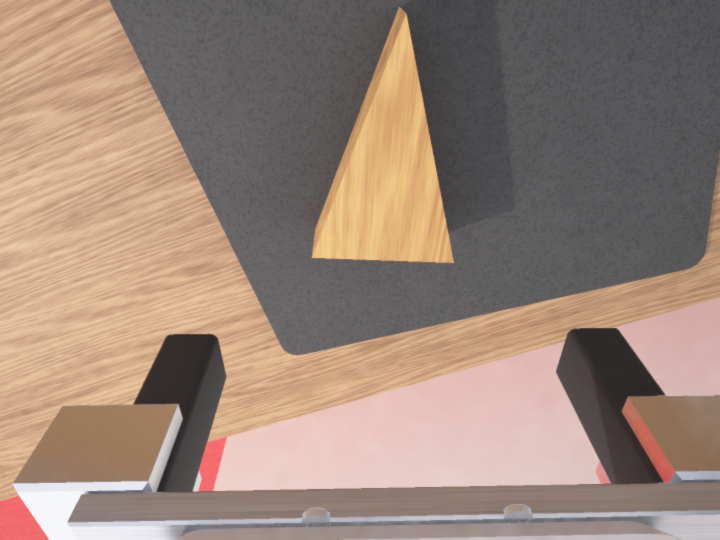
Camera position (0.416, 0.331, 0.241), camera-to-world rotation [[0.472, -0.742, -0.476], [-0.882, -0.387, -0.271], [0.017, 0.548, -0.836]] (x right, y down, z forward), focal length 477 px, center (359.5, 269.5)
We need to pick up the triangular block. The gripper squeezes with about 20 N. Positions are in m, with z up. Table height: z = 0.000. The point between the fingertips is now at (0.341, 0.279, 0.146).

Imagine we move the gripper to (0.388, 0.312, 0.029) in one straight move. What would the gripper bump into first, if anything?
Nothing

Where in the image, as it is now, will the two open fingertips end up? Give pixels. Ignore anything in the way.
(247, 57) and (471, 55)

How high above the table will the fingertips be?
0.029 m

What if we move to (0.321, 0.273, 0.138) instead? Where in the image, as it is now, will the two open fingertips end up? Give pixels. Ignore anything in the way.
(226, 391) and (524, 386)

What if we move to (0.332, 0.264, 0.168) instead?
(247, 463) and (614, 456)

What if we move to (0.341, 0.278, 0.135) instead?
(234, 333) and (550, 328)

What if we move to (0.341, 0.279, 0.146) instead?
(222, 357) and (561, 352)

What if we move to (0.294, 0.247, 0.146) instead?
(266, 481) and (539, 476)

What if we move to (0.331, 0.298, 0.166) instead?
(108, 419) and (502, 413)

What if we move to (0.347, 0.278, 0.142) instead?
(234, 336) and (571, 331)

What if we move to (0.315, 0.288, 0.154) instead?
(151, 428) and (483, 422)
